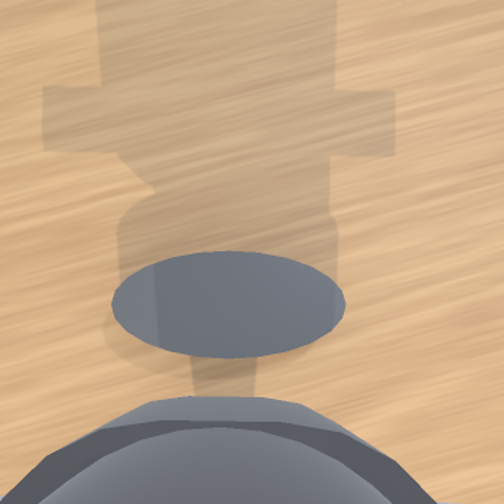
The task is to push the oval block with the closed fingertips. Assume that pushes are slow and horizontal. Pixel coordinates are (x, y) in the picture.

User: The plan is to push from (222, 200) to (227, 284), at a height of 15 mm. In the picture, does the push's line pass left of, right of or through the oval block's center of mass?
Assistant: Through it

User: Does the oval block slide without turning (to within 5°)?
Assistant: Yes
